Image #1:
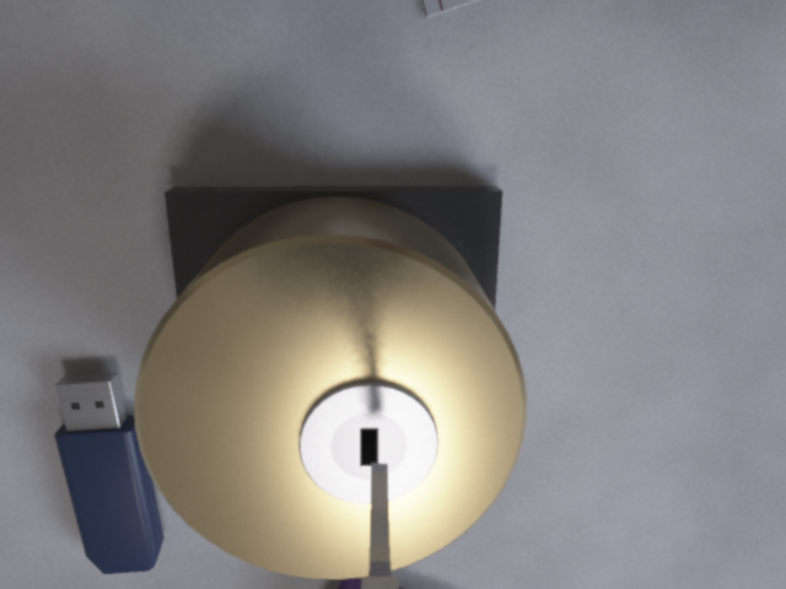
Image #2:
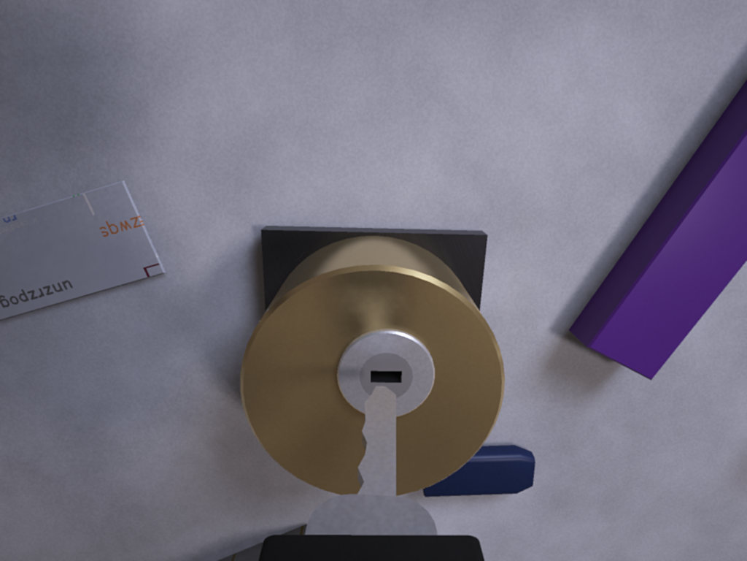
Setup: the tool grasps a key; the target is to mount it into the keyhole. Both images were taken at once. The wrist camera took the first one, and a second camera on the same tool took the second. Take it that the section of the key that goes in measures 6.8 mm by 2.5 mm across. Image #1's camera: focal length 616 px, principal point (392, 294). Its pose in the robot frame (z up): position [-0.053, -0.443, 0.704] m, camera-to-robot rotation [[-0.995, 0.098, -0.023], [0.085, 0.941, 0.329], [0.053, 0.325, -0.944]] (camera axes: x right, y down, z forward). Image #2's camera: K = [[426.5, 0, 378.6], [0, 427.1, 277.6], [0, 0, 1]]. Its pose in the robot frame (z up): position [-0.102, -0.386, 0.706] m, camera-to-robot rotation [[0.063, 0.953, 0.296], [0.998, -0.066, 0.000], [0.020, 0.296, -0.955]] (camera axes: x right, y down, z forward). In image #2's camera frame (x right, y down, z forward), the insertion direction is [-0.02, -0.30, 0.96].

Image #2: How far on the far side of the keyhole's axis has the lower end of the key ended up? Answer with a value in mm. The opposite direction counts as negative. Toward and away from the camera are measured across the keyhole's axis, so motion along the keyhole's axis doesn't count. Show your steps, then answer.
Image #2: tip at (380, 391), keyhole at (386, 376)
Image #1: tip at (379, 469), keyhole at (369, 447)
Let g be the gap along the axis, d the offset away from image #2's camera, and s the offset to the right in image #2
s ≈ -1.5 mm
In image #2 it looks 3.0 mm out along the axis: 0.5 g + 0.86 d + 0.01 s = 3.0
In image #1 it looks 1.5 mm across the axis (right is positive): -1.0 d + 0.06 s = 1.5
Solving: g = 8.8 mm, d = -1.6 mm
So: -1.6

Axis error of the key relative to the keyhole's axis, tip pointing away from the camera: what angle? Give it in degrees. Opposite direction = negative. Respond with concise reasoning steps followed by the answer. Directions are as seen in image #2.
If it were straight, the key would be seen about 32° from end-on
It's seen about 34° from end-on
Its back end leans 34 - 32 = 2° farther from the camera, so its tip points closer to the camera
So: -2

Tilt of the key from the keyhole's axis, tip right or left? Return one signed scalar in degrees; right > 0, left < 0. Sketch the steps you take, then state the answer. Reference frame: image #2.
Tip at (380, 391)
30 mm back along its center line: (373, 503)
If it were straight, that would be at (384, 498)
The difference has a component of 11.5 px left
At about 6.53 px/mm, that's 11.5 / 6.53 = 1.8 mm
Its back end leans asin(1.8 / 30) = 3° that way, so its tip points right
So: 3

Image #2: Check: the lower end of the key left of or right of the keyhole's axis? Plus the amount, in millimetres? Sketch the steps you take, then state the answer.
Tip at (380, 391), keyhole at (386, 376)
Gap along the axis ≈ 8.6 mm
Pushed straight in, it lands at (379, 371)
Its miss has a component of 6.2 px left
Scale that way ≈ 4.17 px/mm
Offset = 6.2 / 4.17 = 1.5 mm
So: left, 1.5 mm
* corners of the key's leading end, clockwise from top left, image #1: (371, 463), (387, 463), (387, 474), (371, 475)
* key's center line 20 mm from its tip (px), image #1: (379, 558)
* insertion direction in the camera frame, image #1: [-0.05, -0.33, 0.94]
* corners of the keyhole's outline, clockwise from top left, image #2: (370, 370), (401, 371), (401, 382), (370, 382)
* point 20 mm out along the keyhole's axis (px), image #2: (389, 429)
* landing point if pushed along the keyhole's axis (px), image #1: (377, 438)

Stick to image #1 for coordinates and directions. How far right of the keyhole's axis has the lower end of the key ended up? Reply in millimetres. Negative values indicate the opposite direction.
1.5

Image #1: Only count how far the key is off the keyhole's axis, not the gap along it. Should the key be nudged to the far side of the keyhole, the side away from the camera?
Yes
